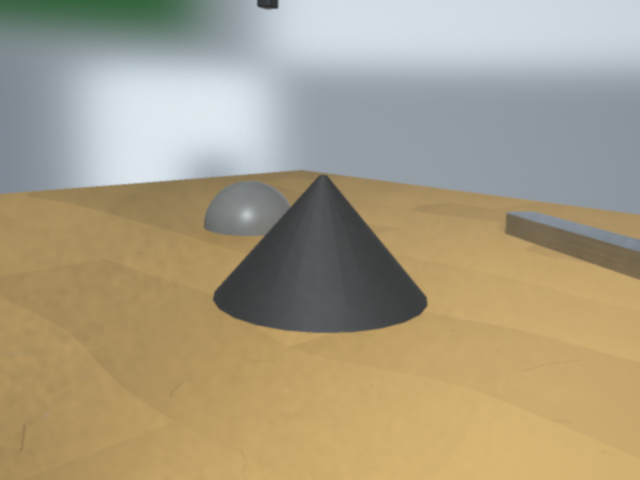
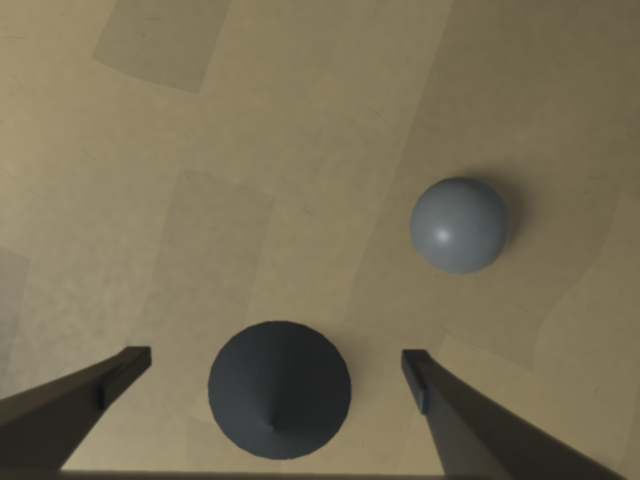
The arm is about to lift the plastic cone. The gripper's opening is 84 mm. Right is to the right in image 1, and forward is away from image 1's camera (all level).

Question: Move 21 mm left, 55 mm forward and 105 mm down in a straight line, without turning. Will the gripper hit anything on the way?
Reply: Yes
